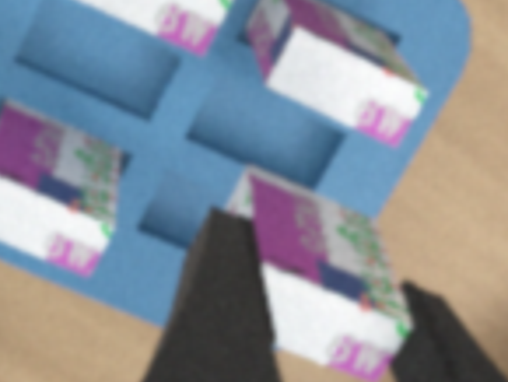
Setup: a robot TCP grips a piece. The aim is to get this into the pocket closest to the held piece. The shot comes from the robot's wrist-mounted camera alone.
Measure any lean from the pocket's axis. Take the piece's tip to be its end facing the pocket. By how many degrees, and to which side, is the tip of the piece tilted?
3° to the right

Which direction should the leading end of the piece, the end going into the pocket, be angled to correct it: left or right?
left

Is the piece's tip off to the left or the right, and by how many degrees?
The right, 3°

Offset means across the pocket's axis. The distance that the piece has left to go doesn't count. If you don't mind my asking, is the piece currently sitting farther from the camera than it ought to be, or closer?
farther

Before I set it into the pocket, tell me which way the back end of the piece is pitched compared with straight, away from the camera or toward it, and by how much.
Toward the camera by 2°

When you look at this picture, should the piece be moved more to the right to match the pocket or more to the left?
left

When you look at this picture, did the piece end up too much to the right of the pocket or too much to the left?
right

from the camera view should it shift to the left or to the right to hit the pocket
to the left
